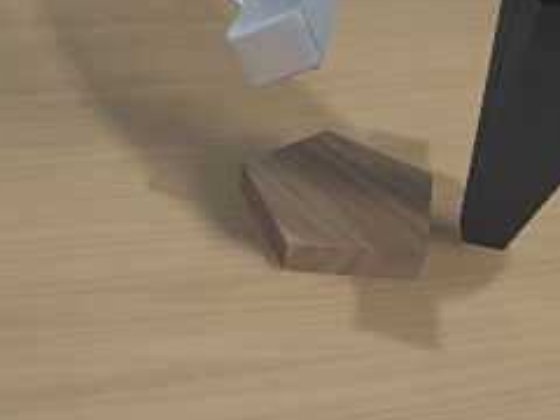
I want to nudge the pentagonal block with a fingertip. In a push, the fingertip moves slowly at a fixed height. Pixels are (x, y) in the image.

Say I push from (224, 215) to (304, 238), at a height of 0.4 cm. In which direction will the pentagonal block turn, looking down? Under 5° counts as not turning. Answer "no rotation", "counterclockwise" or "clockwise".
counterclockwise
